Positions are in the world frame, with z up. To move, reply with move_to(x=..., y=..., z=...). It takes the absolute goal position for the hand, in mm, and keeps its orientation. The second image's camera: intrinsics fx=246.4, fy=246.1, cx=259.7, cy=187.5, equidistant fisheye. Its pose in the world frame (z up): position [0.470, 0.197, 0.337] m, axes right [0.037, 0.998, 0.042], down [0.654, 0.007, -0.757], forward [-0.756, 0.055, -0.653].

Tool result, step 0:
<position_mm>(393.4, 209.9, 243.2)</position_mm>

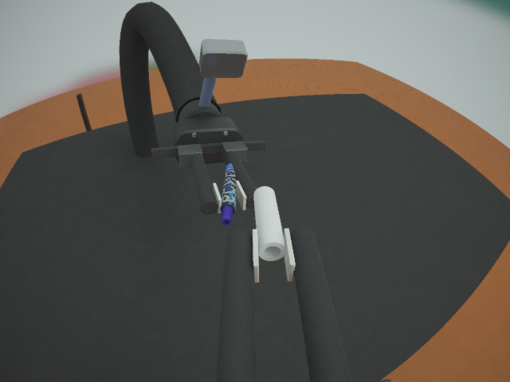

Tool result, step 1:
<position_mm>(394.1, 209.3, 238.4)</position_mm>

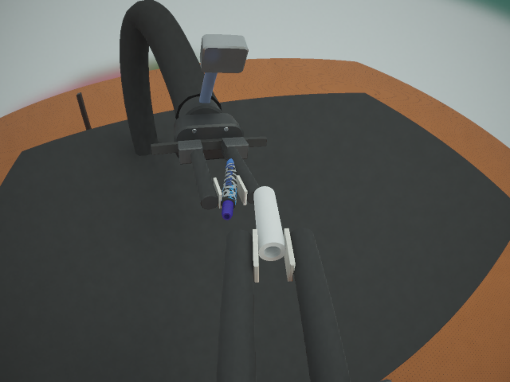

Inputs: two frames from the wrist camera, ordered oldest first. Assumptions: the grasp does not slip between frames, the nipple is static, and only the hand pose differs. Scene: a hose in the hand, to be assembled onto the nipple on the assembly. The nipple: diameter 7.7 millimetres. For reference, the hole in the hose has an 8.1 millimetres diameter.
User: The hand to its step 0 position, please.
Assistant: move_to(x=393.4, y=209.9, z=243.2)
